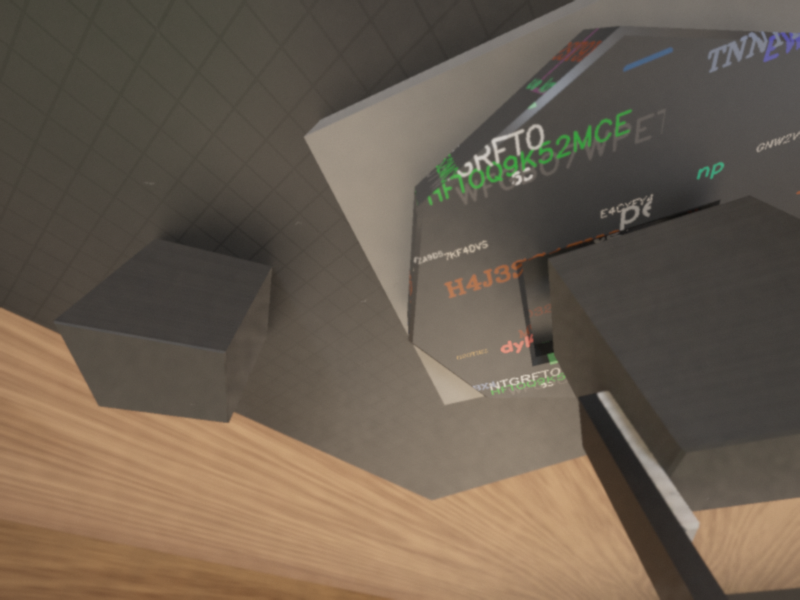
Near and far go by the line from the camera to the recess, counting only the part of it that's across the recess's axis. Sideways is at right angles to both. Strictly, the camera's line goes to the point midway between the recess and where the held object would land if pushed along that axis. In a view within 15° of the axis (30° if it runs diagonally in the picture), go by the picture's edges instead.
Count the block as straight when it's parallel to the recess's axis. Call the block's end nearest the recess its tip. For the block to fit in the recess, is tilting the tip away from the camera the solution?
Yes

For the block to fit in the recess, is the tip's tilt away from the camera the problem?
No

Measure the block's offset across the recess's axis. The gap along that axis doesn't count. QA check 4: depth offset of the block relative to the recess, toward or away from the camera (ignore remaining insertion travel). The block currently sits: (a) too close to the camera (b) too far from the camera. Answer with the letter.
a

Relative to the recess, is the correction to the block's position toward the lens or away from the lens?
Away from the lens

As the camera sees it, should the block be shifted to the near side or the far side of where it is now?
the far side

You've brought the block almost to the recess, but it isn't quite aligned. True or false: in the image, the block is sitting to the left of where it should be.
False

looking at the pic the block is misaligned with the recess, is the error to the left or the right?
to the right
